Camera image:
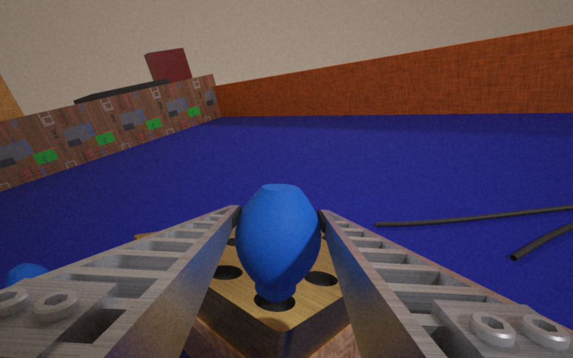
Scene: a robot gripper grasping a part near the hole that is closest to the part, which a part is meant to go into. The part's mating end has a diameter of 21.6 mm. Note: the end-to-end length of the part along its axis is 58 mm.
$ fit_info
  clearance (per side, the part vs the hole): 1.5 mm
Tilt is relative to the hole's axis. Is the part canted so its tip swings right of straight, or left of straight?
Right

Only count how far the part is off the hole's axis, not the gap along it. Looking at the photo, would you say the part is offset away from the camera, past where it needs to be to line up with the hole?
No

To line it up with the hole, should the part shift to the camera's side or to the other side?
the other side

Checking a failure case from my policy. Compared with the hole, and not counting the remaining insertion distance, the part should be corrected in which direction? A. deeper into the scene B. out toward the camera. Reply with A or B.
A

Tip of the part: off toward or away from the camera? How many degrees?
Away, 5°

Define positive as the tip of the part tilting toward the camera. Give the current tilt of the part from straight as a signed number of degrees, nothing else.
-5

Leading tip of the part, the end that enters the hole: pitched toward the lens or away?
Away
